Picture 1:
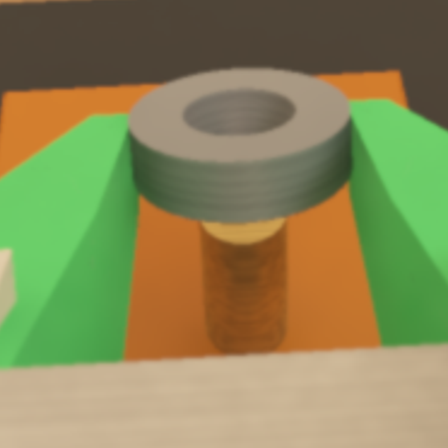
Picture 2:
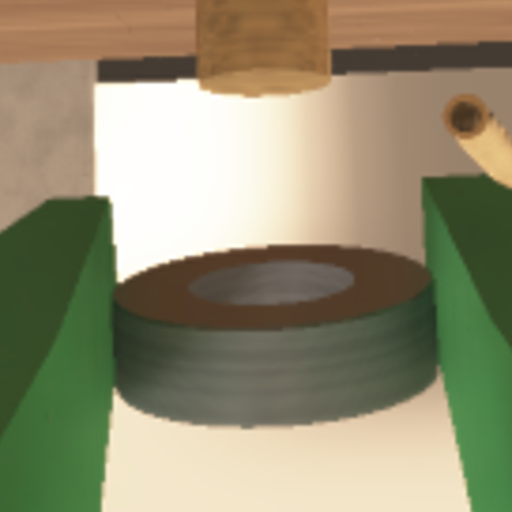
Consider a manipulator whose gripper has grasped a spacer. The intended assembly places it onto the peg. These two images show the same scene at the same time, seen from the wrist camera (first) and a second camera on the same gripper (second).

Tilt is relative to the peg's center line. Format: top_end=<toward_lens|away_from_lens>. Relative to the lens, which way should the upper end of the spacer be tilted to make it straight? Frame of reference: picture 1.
top_end=toward_lens
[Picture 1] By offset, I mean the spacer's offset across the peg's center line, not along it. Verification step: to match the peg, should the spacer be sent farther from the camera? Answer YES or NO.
YES
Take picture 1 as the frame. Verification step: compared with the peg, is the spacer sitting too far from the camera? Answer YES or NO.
NO
